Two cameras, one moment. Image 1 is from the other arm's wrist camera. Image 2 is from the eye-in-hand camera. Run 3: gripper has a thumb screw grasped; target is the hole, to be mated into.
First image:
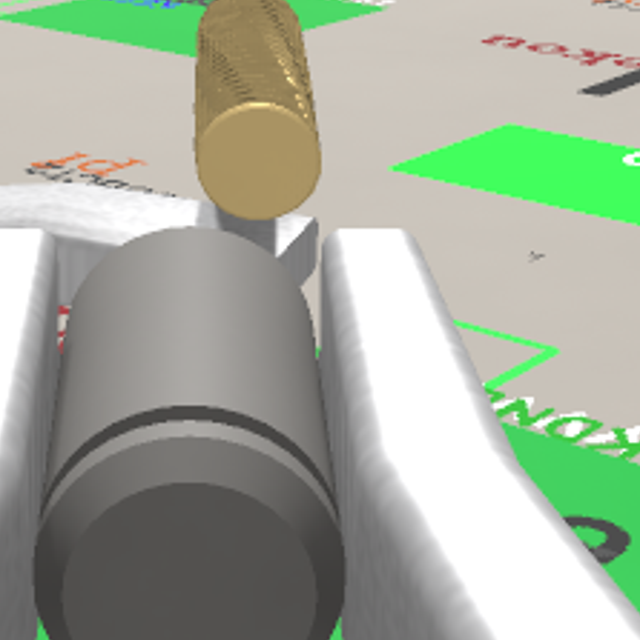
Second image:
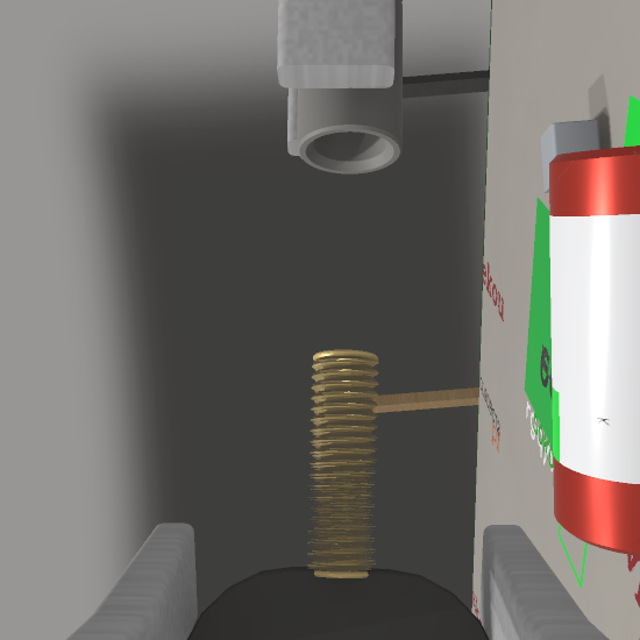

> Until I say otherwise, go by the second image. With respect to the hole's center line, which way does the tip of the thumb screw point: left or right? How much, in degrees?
1° right
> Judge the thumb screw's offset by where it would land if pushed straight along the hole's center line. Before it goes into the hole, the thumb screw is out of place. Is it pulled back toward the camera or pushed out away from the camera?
Pushed out
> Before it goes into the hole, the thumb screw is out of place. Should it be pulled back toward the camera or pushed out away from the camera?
Pulled back
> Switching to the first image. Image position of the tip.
(258,163)
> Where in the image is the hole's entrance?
(189,339)
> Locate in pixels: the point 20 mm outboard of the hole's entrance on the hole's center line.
(189,214)
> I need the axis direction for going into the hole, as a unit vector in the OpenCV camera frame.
[0.00, 0.22, -0.97]
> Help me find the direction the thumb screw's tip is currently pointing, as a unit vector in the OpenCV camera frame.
[-0.01, 0.24, -0.97]
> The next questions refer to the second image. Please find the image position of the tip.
(345,355)
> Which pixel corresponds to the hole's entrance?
(349,152)
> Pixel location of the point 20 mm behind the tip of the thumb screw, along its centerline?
(342,493)
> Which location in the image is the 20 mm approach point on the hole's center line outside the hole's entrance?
(348,284)
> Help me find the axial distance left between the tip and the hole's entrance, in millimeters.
29.3
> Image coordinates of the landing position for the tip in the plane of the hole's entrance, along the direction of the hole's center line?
(347,168)
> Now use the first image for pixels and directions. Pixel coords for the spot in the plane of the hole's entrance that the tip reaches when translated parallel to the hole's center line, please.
(274,335)
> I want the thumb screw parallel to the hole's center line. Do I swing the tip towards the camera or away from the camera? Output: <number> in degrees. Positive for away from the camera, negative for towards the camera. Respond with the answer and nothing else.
-1
